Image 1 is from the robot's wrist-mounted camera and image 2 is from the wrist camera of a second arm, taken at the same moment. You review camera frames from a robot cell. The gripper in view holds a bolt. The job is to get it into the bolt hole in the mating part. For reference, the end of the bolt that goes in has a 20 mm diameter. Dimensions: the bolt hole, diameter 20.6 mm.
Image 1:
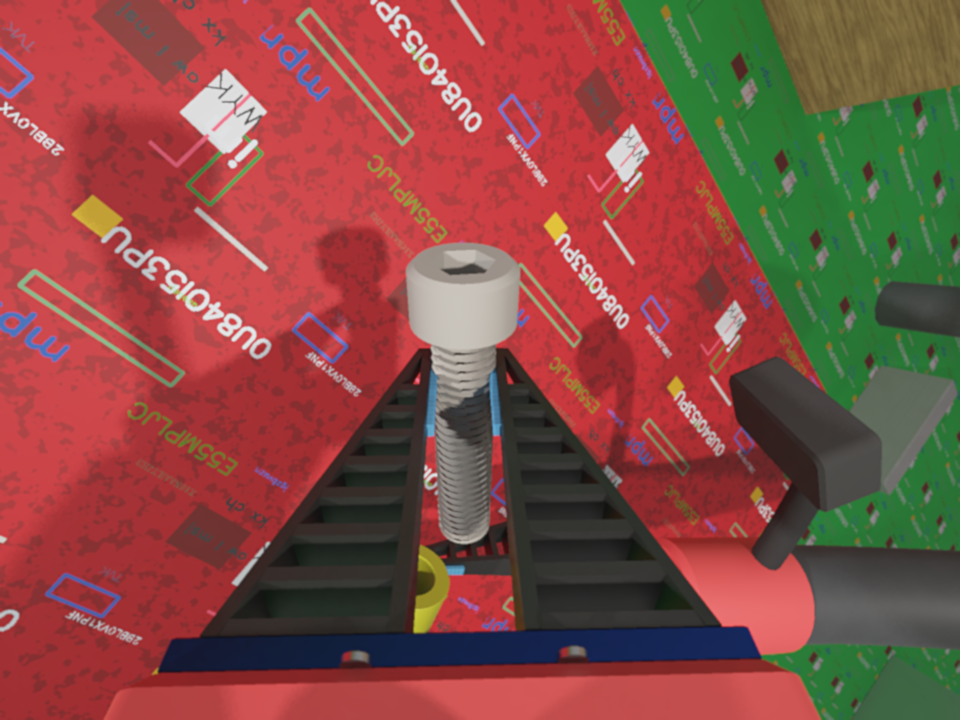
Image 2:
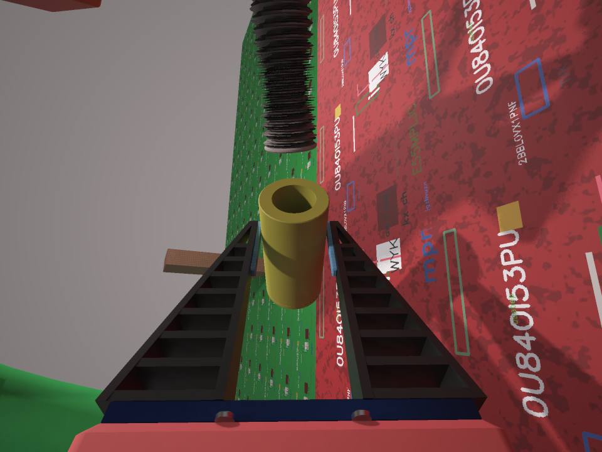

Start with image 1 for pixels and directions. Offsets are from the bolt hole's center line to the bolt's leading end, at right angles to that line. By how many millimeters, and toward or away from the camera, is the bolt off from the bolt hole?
4 mm away from the camera.
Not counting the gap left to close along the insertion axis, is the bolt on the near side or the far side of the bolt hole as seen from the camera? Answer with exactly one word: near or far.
far
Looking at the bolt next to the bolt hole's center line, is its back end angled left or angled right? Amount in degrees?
left, 17 deg
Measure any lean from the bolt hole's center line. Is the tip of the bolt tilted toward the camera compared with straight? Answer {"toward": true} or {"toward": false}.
{"toward": false}
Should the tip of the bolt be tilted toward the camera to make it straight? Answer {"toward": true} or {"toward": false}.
{"toward": true}
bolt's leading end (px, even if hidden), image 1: (464, 523)
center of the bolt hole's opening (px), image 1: (411, 573)
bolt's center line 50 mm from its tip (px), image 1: (464, 426)
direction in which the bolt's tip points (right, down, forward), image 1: [-0.01, 0.82, 0.57]
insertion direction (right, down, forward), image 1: [-0.35, 0.84, 0.43]
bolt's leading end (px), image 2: (290, 148)
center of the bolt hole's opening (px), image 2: (294, 198)
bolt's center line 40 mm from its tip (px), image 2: (282, 21)
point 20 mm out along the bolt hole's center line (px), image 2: (294, 161)
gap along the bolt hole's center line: 33 mm
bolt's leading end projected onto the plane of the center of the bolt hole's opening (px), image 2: (291, 214)
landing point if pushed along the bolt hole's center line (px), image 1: (437, 578)
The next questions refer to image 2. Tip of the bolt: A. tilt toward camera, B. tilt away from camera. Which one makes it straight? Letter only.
B
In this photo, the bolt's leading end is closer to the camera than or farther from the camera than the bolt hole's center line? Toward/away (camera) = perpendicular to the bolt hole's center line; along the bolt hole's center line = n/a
closer
